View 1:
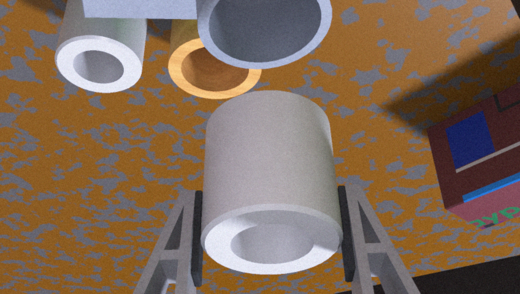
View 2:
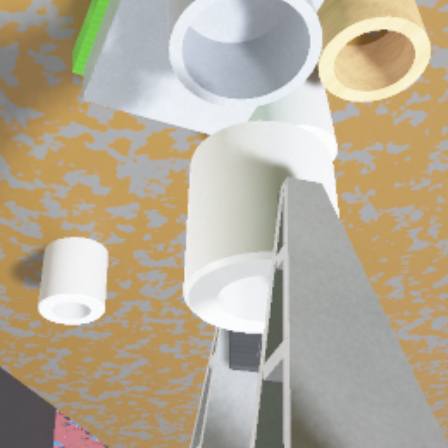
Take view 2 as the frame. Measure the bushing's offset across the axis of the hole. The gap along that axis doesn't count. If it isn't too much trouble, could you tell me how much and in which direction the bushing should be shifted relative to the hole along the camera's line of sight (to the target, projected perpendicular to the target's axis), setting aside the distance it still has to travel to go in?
3.1 mm toward the camera
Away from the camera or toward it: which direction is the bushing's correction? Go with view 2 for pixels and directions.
Toward the camera.
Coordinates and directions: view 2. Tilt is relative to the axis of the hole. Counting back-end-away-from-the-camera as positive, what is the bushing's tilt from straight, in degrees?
3 degrees
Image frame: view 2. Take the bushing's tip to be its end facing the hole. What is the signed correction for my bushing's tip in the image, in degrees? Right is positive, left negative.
-7°
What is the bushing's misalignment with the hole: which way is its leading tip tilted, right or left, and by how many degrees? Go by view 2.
Right, 7 degrees
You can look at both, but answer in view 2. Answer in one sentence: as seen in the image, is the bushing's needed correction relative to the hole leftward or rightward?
Its needed correction is rightward.
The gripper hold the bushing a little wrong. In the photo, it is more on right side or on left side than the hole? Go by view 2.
Left side
